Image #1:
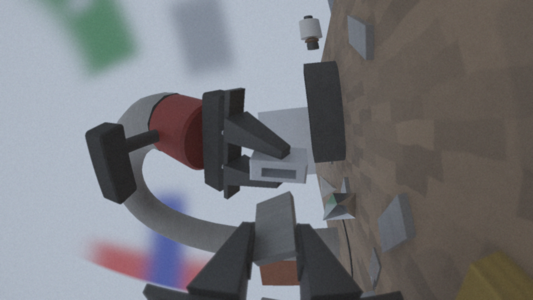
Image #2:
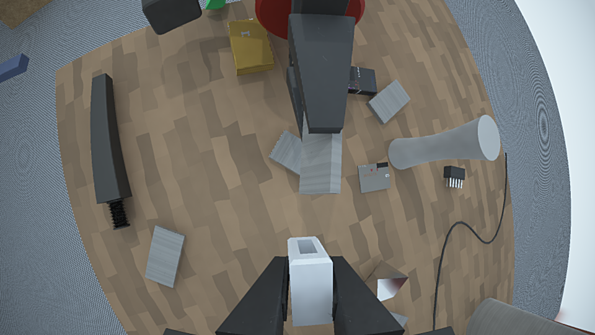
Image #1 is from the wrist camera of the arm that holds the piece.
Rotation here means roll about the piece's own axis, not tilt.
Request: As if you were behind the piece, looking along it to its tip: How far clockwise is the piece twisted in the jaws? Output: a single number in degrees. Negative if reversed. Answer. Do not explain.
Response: -30
